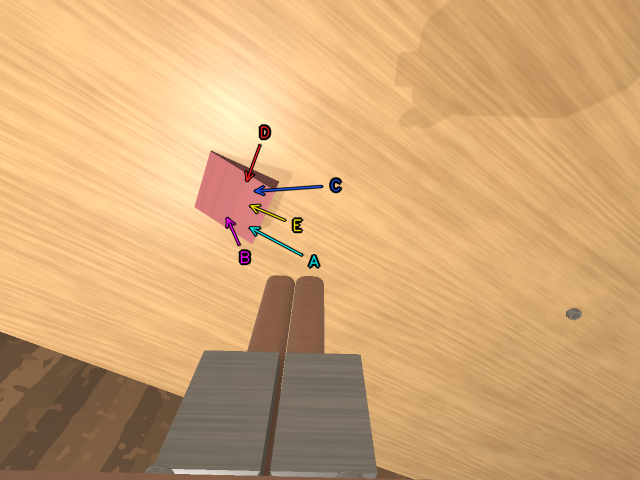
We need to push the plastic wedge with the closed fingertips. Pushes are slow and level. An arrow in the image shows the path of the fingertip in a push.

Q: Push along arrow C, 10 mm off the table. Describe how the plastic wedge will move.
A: It slides, and turns counterclockwise by about 30° (seen from above).
